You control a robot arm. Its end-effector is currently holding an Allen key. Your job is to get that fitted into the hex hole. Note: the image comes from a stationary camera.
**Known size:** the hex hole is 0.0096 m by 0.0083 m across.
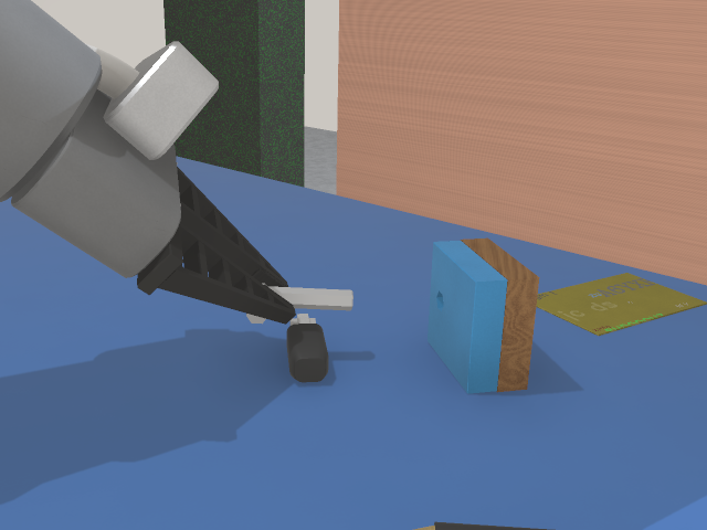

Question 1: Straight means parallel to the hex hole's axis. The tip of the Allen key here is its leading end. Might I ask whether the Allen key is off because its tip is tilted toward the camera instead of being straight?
Yes
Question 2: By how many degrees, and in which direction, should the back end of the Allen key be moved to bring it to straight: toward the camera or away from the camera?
7°, toward the camera
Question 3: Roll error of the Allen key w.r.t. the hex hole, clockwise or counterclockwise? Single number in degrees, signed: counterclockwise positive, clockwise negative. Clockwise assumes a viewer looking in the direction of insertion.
-14
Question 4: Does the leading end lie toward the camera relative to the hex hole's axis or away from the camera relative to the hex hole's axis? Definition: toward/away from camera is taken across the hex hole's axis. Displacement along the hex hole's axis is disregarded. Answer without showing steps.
away
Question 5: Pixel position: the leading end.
(352, 300)
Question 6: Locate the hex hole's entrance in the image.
(440, 301)
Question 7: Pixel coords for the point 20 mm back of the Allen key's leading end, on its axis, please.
(306, 298)
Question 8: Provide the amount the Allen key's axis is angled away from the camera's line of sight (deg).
85°
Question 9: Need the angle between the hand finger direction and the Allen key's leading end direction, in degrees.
43°
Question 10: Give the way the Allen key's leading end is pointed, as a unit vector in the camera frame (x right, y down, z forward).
[0.99, 0.05, 0.09]
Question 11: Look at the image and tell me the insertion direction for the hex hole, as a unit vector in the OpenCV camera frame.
[0.97, -0.05, 0.22]
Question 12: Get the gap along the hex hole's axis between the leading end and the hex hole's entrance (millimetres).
39 mm
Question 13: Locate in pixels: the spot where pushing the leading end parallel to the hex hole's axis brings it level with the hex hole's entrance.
(436, 294)
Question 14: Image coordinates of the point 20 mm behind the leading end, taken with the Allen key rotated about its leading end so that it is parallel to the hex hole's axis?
(307, 303)
